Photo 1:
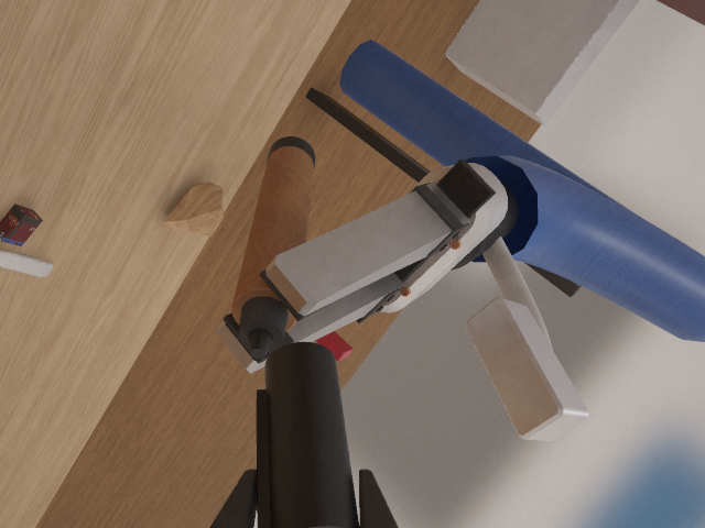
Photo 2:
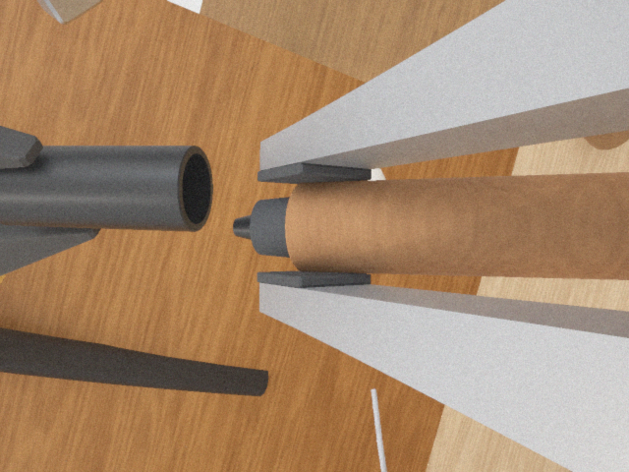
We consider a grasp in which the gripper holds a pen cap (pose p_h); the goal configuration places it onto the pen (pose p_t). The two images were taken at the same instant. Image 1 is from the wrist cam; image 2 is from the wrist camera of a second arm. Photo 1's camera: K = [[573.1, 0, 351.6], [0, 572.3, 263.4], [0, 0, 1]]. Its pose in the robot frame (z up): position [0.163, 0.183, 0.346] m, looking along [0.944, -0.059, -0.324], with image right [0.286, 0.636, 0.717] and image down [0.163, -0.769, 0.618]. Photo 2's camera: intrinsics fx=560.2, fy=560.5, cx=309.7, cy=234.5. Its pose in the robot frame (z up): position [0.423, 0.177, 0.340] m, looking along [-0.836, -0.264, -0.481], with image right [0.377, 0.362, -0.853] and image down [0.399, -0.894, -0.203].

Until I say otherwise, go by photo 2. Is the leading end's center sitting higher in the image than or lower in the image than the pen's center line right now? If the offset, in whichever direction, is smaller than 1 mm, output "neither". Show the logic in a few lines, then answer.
Leading end at (197, 189), pen at (237, 227)
Gap along the axis ≈ 5.1 mm
Pushed straight on, it lands at (217, 188)
Its miss has a component of 39.3 px up in the image
Scale that way ≈ 4.49 px/mm
Offset = 39.3 / 4.49 = 8.8 mm
Answer: Higher

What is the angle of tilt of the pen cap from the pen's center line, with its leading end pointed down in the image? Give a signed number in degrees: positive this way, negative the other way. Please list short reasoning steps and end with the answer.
Leading end at (197, 189)
30 mm back along its center line: (75, 186)
If it were straight, that would be at (87, 192)
The difference has a component of 5.1 px up in the image
At about 4.3 px/mm, that's 5.1 / 4.3 = 1.2 mm
Its back end leans asin(1.2 / 30) = 2° that way, so its leading end points down in the image
Answer: +2

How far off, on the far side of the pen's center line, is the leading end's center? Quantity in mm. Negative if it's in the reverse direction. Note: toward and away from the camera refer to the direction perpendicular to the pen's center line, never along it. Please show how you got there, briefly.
Photo 2: leading end at (197, 189), pen at (237, 227)
Photo 1: leading end at (300, 364), pen at (257, 353)
Let g be the gap along the axis, d the offset away from photo 2's camera, and s the offset downward in photo 2
s ≈ -8.8 mm
In photo 2 it looks 8.6 mm out along the axis: 0.89 g - 0.46 d - 0.02 s = 8.6
In photo 1 it looks 11.6 mm across the axis (right is positive): -0.89 d - 0.46 s = 11.6
Solving: g = 5.1 mm, d = -8.5 mm
Answer: -8.5

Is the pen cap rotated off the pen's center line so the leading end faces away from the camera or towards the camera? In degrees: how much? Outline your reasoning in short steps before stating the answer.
Leading end at (197, 189)
30 mm back along its center line: (75, 186)
If it were straight, that would be at (87, 192)
The difference has a component of 12.9 px towards the camera
At about 3.11 px/mm, that's 12.9 / 3.11 = 4.1 mm
Its back end leans asin(4.1 / 30) = 8° that way, so its leading end points away from the camera
Answer: Away, 8 deg
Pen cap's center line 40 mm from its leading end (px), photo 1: (312, 512)
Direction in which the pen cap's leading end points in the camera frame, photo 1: [-0.13, -0.66, 0.74]
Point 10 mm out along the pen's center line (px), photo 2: (199, 227)
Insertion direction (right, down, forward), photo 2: [0.94, 0.00, -0.34]
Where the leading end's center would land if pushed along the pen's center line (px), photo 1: (302, 350)
